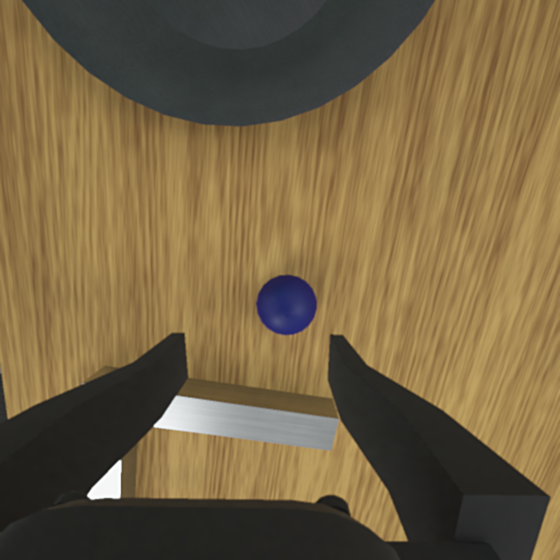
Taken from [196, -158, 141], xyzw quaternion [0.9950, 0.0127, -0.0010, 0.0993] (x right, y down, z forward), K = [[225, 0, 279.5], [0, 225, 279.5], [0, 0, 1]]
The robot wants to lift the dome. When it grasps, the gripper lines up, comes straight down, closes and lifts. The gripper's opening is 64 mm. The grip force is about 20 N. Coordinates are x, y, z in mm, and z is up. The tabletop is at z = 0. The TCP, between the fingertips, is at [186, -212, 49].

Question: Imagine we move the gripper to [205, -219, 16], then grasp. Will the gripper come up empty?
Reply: Yes

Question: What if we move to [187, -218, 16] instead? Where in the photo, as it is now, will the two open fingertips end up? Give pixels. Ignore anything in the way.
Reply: [211, 335] and [318, 336]

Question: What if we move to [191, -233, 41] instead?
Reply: [203, 385] and [330, 387]
